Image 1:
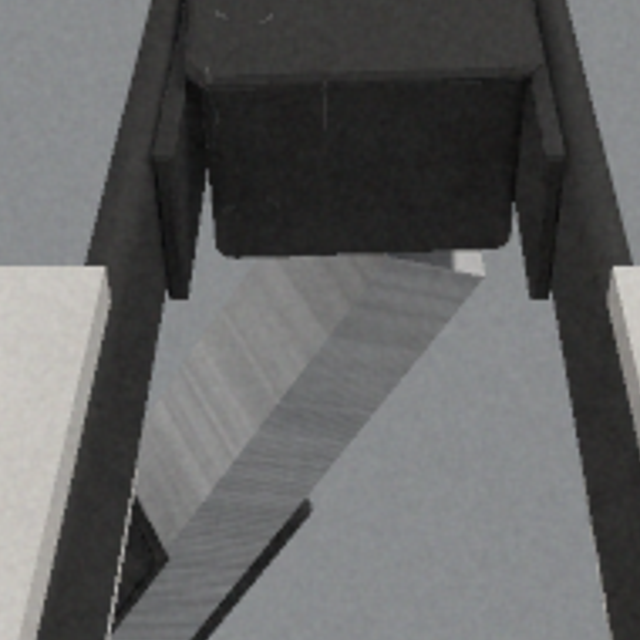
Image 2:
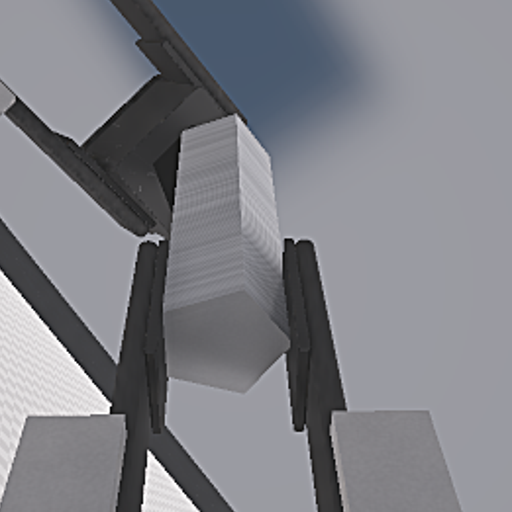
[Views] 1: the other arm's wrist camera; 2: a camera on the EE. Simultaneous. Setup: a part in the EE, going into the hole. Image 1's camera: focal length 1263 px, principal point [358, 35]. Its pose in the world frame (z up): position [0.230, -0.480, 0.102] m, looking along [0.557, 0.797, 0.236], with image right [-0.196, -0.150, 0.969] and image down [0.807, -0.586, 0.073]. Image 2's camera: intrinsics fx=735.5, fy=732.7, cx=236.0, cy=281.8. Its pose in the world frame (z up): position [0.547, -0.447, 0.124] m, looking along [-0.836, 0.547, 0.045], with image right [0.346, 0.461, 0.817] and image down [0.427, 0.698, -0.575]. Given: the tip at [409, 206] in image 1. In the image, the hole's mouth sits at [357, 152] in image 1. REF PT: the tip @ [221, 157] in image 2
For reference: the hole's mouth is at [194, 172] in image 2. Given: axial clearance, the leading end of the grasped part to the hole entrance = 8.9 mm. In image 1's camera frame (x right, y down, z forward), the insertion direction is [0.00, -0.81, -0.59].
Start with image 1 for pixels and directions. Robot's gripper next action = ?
Swing the part's rear end 31° right and 9° to the far side, pivoting on its tip. Twist it 16° counterclockwise, as seen from its rear end. Move the part 7.3 mm left and 1.0 mm to the far side. Then guide it straight in.
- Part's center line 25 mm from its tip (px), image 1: [319, 325]
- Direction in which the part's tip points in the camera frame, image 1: [0.51, -0.76, -0.40]
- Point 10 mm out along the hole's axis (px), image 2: [209, 178]
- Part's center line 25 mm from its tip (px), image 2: [222, 196]
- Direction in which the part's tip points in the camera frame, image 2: [-0.02, -0.57, 0.82]
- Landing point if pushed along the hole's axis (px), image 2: [207, 152]
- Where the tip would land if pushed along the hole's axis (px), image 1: [411, 158]

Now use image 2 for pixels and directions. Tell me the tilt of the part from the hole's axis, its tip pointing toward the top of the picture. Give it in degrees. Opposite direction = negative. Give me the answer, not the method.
24

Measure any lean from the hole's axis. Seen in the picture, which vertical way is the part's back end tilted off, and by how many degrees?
Down, 24°
